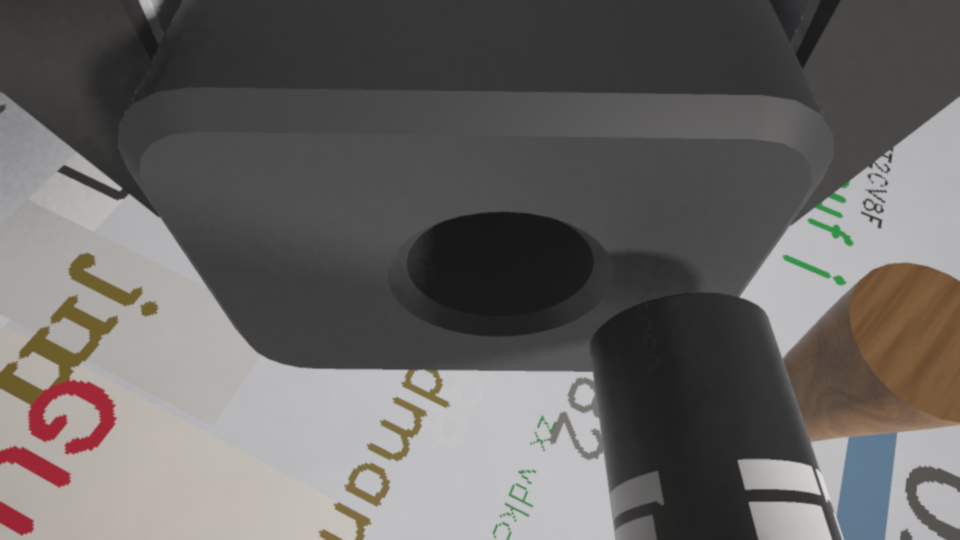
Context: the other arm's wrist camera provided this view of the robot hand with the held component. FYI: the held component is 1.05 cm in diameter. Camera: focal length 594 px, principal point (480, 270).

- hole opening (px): (500, 283)
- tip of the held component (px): (675, 334)
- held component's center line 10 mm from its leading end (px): (714, 505)
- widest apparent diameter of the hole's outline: 190 px
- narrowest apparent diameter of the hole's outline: 104 px
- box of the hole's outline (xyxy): [405, 225, 595, 329]
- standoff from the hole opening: 3.4 mm
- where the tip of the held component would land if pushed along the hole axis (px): (665, 286)
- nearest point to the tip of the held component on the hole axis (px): (500, 331)
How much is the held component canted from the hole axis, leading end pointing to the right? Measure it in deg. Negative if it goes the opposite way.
-1
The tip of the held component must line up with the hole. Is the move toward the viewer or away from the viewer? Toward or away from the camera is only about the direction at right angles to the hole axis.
toward
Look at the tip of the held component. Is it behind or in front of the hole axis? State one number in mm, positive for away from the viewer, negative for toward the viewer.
2.4
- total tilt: 1°
